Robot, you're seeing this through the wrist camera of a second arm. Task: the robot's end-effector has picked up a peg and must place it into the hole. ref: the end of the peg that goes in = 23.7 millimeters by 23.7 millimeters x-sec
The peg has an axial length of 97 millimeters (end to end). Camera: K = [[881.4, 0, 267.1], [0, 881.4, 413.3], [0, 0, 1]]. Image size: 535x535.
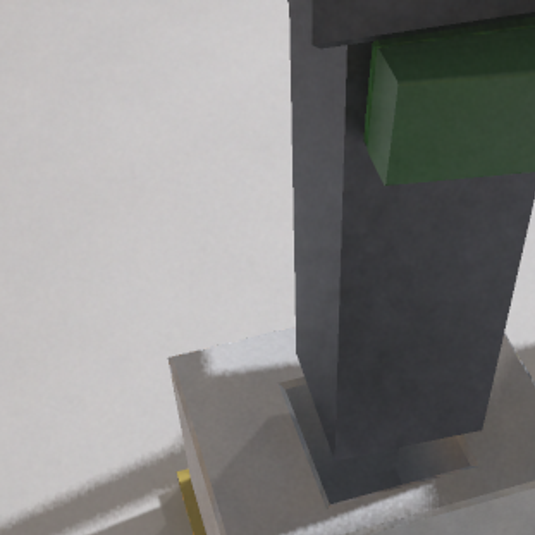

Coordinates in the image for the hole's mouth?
(375, 423)

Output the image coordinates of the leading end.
(385, 390)

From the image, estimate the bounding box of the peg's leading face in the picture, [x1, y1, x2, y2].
[296, 328, 482, 461]

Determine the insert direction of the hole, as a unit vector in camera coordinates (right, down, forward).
[0.03, 0.58, 0.81]

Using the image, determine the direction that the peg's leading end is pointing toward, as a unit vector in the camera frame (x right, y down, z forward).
[0.04, 0.65, 0.76]

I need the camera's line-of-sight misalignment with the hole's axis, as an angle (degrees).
35

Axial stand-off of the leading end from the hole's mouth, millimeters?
8.7 mm

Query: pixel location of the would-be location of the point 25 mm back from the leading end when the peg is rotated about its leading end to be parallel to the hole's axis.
(399, 281)

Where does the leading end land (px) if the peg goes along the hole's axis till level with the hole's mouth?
(381, 421)

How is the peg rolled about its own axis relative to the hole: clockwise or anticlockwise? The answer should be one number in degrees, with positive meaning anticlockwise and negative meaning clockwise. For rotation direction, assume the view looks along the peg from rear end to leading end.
-3

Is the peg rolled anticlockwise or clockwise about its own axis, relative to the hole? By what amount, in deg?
3° clockwise

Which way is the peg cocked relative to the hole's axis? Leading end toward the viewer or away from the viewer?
toward

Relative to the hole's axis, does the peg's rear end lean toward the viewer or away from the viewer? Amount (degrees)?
5° away

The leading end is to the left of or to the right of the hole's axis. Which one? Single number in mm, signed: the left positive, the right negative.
-1.0

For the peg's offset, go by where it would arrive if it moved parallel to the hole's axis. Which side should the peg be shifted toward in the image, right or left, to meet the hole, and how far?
Left, 1.0 mm

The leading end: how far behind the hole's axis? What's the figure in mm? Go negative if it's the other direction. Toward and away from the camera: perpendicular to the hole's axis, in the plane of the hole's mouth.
0.5

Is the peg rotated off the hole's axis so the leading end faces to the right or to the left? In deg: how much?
2° right

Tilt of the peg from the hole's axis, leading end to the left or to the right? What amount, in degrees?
2° right

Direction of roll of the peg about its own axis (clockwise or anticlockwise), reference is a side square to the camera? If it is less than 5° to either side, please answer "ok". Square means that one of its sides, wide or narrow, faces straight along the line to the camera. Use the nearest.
anticlockwise
